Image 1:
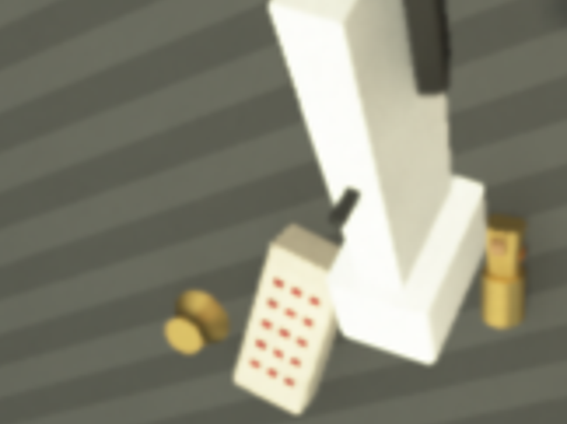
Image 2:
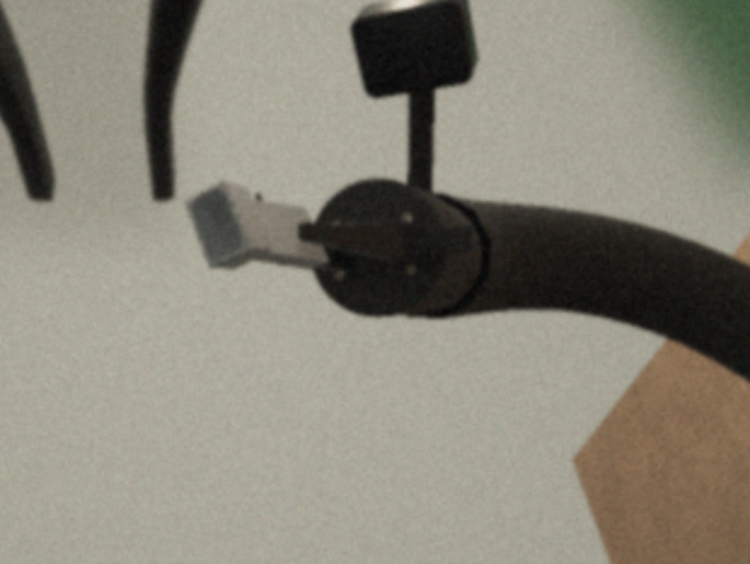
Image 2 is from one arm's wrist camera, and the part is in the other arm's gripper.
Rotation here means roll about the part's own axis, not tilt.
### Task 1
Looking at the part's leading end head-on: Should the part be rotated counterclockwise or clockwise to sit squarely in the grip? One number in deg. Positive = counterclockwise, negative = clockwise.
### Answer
-20
